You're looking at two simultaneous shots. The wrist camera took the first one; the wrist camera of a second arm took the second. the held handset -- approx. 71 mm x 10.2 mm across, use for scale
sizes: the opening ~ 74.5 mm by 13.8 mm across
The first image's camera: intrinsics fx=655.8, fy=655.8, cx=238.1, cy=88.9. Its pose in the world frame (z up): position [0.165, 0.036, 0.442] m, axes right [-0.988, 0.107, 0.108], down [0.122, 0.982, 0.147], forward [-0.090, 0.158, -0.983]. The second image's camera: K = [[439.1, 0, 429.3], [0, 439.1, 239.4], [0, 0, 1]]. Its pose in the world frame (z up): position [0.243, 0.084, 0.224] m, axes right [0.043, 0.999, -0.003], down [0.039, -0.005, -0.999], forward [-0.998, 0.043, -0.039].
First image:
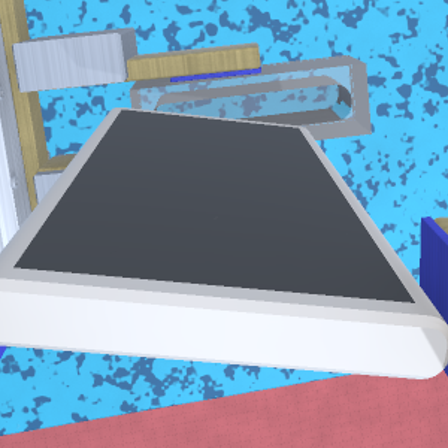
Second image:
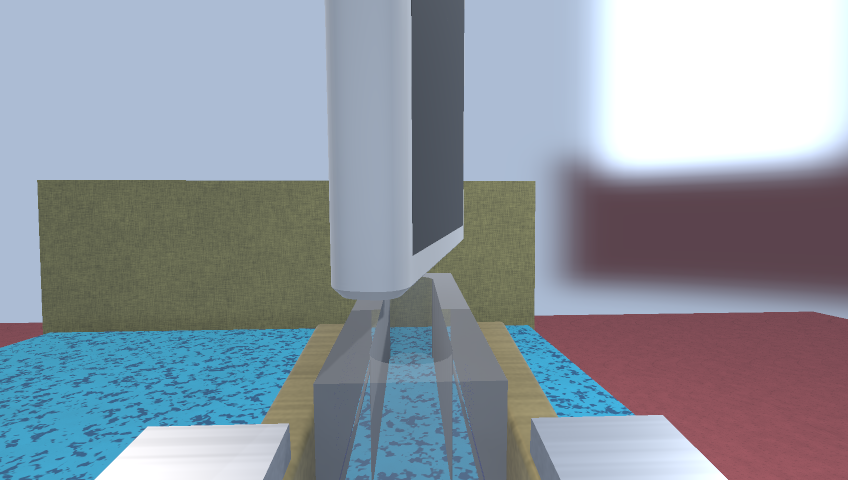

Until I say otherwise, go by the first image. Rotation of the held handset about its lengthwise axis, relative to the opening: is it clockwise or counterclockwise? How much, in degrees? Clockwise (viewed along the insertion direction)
Clockwise, 13°

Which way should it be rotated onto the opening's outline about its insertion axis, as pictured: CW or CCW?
CCW

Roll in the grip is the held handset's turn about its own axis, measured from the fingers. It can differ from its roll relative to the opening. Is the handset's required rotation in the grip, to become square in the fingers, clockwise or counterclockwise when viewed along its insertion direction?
Counterclockwise

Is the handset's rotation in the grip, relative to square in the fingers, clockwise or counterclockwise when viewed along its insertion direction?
Clockwise

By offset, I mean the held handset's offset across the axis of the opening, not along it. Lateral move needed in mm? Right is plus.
15.9 mm

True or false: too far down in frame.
True

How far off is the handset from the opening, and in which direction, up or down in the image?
3.7 mm down

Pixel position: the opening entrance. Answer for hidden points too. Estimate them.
(252, 112)

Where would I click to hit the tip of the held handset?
(209, 130)

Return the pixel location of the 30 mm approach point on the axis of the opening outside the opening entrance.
(258, 129)

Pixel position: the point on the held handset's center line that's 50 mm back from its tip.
(210, 169)

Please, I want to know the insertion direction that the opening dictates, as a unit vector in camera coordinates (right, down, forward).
[-0.05, -0.15, 0.99]

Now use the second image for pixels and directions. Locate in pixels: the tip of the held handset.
(420, 260)

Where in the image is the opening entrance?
(411, 304)

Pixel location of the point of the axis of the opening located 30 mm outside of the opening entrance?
(410, 177)

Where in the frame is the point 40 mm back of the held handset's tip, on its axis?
(420, 50)

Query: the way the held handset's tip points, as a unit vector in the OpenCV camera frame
[0.00, 1.00, 0.10]

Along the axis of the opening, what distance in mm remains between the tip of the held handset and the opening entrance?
13.0 mm

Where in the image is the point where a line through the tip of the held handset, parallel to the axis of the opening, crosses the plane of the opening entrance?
(420, 324)

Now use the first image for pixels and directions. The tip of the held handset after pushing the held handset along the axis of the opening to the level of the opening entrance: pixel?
(209, 122)

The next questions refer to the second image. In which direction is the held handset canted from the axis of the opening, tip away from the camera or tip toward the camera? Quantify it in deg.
0°

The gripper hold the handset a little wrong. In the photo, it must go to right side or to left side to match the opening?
Left side

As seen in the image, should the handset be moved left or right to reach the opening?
Left
